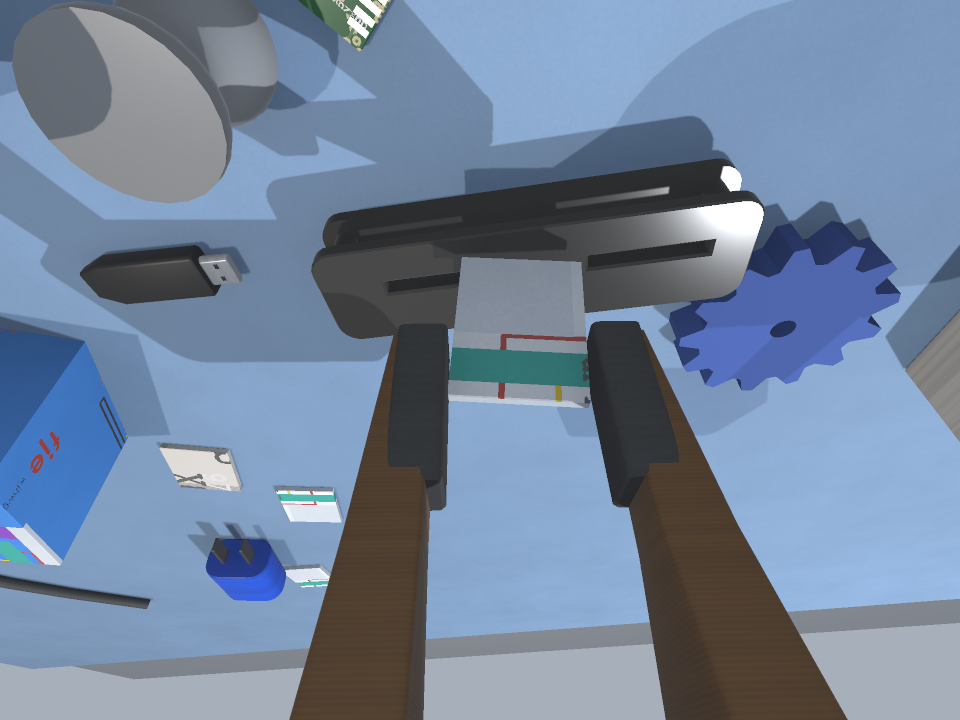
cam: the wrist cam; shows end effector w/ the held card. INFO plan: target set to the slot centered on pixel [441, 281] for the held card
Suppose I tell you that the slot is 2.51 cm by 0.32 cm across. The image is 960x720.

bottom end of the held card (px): (520, 262)
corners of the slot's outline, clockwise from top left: (383, 283), (497, 268), (499, 280), (387, 294)
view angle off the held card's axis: 46 degrees
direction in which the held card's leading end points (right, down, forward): [0.06, -0.85, 0.53]
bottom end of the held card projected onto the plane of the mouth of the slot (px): (519, 253)

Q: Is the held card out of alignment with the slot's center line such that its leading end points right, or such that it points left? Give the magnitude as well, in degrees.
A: 5 degrees right

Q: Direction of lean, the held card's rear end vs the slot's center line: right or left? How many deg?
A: 5 degrees left

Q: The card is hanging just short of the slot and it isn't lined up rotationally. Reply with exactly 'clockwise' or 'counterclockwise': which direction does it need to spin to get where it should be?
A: counterclockwise

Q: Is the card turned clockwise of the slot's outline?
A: Yes.

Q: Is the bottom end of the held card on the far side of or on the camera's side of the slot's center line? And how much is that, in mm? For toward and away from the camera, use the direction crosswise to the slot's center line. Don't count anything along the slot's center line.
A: 7 mm to the camera's side

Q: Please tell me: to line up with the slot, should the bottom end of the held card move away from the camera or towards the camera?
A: away

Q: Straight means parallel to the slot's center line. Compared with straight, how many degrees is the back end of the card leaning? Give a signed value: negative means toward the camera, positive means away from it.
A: +9°

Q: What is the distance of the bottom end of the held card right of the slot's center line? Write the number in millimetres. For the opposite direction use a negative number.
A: 17

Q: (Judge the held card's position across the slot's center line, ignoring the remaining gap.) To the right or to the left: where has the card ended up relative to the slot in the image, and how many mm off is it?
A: To the right, 17 mm
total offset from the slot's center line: 18 mm
